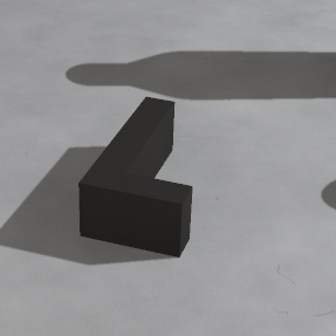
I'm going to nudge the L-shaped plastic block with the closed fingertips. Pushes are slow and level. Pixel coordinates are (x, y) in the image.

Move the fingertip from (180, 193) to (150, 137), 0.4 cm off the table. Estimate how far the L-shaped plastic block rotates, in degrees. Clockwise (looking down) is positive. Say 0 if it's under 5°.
-15
